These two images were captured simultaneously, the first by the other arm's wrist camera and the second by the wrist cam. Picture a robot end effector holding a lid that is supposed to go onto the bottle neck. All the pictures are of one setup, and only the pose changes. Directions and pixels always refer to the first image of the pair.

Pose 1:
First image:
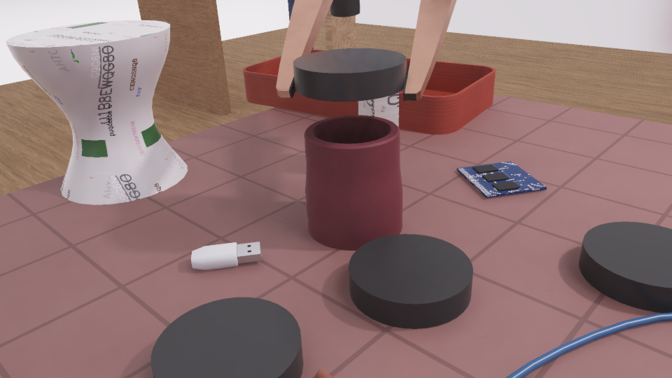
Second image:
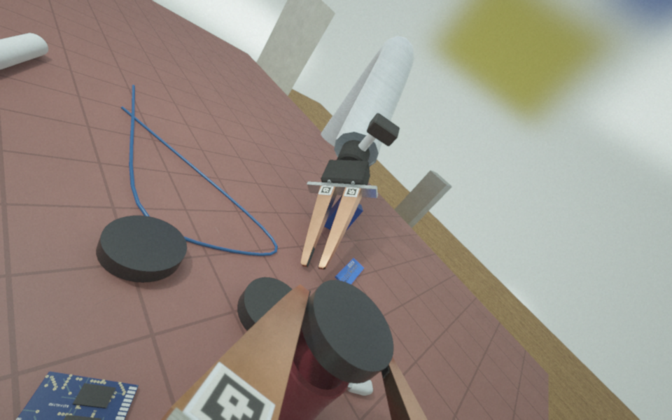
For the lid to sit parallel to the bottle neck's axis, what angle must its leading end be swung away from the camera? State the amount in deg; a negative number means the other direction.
0

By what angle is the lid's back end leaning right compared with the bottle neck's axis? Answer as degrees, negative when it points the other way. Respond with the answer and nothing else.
0

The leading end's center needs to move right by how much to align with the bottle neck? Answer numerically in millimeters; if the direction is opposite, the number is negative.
0.0

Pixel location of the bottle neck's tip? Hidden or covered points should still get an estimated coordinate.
(351, 129)

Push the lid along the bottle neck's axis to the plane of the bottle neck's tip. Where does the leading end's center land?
(351, 129)

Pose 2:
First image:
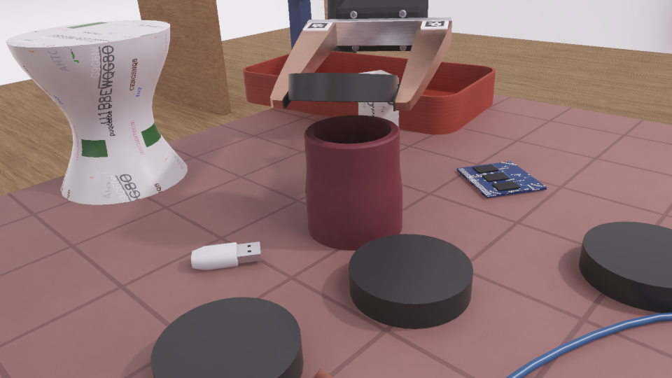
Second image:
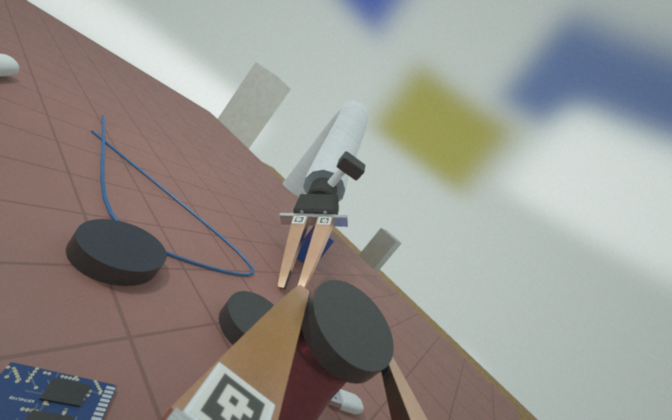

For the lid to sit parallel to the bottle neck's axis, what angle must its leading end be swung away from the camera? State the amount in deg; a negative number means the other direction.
+16

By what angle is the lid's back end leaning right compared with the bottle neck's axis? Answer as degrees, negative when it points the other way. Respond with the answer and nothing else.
+3

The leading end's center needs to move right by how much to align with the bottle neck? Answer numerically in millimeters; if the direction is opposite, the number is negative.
+4.3

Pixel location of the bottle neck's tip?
(351, 129)

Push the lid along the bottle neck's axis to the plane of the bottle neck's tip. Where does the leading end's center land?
(343, 127)

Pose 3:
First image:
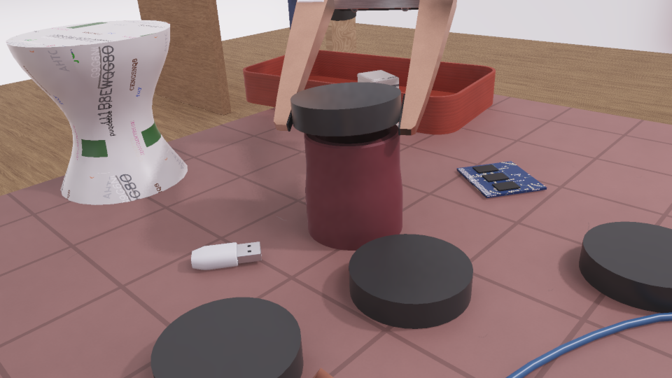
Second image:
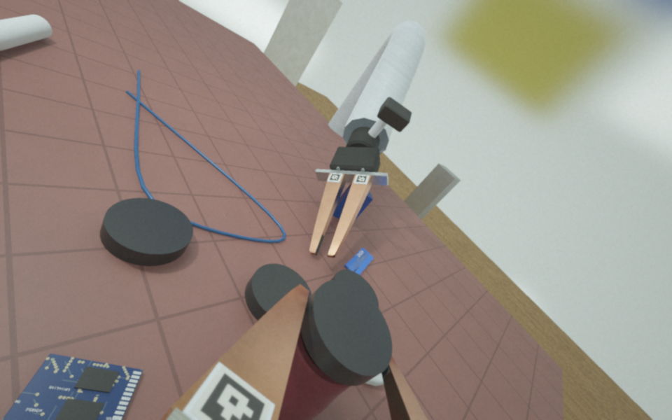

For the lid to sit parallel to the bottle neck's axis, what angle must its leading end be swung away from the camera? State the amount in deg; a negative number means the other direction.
+2

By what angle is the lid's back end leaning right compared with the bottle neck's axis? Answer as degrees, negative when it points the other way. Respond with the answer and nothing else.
-2

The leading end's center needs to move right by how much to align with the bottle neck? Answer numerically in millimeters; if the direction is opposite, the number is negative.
+2.3

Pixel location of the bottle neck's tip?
(351, 129)

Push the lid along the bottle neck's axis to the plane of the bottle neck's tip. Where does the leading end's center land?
(347, 131)

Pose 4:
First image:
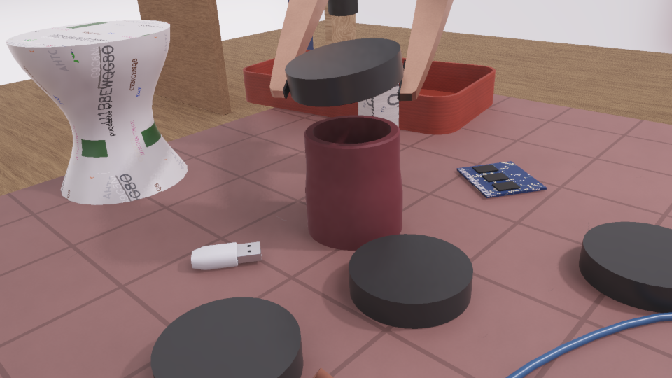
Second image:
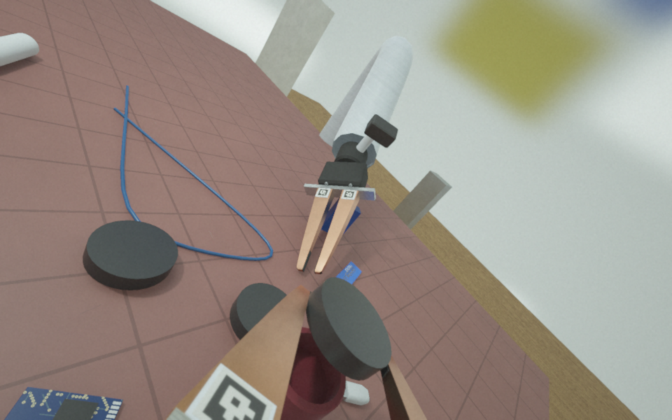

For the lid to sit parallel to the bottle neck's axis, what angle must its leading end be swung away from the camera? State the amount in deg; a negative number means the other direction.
-5

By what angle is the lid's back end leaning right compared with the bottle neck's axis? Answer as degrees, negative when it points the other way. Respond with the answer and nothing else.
-9

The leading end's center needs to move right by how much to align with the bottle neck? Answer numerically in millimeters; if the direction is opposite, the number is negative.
+1.6

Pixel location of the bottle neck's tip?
(351, 129)

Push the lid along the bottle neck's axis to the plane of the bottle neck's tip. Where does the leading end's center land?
(348, 135)
